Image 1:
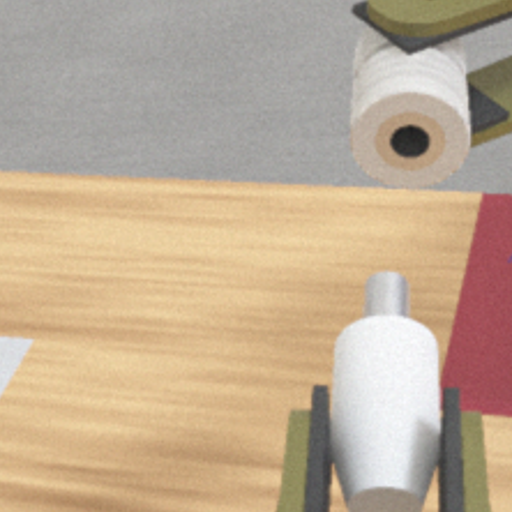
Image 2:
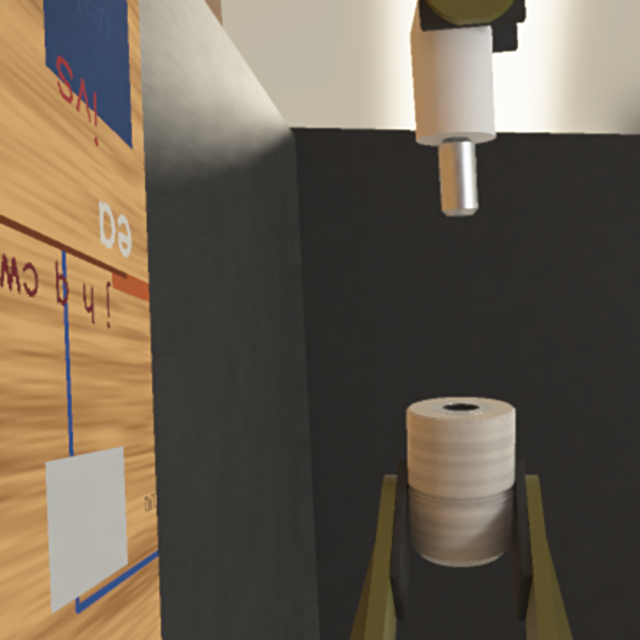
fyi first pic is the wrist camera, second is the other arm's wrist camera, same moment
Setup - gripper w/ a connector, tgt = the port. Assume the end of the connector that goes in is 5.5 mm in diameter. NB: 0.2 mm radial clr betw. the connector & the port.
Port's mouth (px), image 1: (410, 141)
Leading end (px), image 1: (386, 282)
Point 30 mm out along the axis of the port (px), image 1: (411, 284)
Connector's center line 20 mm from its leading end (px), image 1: (385, 412)
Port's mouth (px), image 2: (461, 407)
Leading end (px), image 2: (460, 215)
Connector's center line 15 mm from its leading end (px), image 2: (454, 110)
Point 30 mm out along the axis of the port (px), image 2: (461, 210)
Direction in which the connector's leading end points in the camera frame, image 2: [0.05, 0.97, 0.22]
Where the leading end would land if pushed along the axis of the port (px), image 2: (460, 403)
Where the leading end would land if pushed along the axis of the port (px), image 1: (389, 142)
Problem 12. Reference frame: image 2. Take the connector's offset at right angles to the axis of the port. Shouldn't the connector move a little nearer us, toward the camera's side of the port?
Yes
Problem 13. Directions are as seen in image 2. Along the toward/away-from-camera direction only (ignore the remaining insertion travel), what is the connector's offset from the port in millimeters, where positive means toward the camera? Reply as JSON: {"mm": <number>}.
{"mm": -3}
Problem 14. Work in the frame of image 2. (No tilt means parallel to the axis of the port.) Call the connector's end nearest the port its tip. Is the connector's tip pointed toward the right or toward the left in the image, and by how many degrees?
Toward the right, 3°
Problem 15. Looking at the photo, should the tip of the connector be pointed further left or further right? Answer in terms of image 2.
It should be pointed further left.
